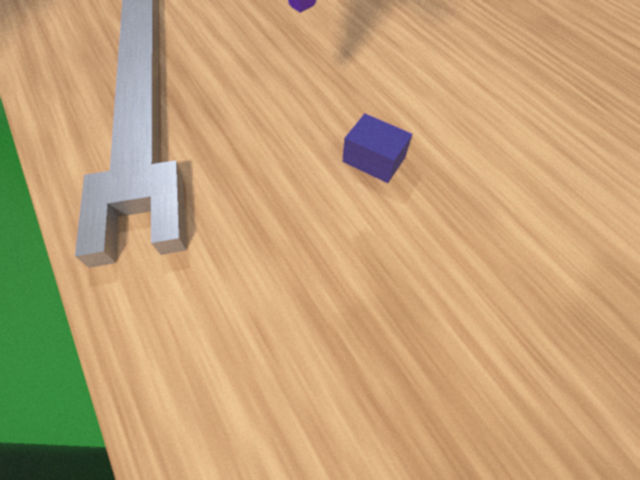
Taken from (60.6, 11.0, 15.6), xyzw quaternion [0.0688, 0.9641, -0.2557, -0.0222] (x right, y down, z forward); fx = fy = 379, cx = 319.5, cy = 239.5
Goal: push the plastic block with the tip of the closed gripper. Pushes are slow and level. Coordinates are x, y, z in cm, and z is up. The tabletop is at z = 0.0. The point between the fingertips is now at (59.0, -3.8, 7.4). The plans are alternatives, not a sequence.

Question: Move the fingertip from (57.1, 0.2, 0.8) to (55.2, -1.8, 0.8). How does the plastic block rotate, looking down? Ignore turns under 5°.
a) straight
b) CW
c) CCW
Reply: c

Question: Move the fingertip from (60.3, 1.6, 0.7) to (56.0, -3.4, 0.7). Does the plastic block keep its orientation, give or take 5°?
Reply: No

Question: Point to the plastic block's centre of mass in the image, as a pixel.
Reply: (376, 148)

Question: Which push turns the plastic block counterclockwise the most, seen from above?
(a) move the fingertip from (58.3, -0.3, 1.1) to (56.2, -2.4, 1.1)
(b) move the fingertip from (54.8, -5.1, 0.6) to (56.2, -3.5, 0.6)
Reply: (b)

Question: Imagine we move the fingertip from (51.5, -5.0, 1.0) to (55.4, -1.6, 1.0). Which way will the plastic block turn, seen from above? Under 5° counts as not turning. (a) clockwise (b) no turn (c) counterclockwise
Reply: a

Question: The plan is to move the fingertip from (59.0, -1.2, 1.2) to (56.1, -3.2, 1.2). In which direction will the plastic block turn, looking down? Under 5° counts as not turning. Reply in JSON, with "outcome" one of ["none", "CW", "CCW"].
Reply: {"outcome": "CW"}

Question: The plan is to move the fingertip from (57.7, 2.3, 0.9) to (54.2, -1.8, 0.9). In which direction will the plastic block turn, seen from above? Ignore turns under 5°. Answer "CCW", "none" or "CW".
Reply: CCW

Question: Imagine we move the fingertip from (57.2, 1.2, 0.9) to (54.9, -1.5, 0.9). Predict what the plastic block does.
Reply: It slides, and turns counterclockwise by about 35° (seen from above).

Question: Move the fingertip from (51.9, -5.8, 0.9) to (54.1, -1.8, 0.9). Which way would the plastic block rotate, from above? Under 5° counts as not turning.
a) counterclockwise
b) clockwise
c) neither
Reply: b
